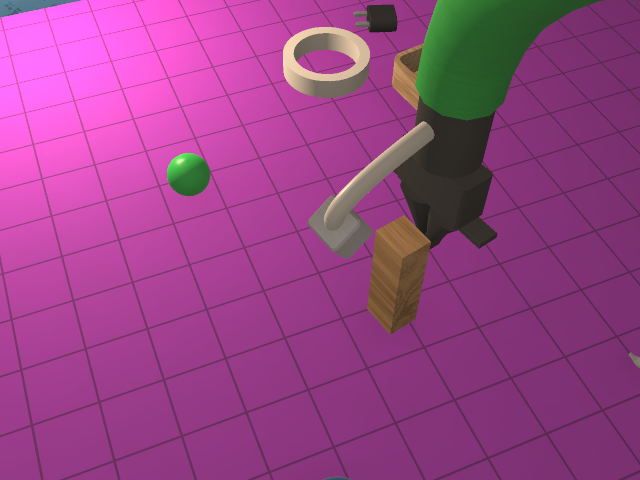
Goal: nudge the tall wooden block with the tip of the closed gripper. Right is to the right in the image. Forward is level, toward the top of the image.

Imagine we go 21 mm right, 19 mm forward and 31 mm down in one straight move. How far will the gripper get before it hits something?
All the way
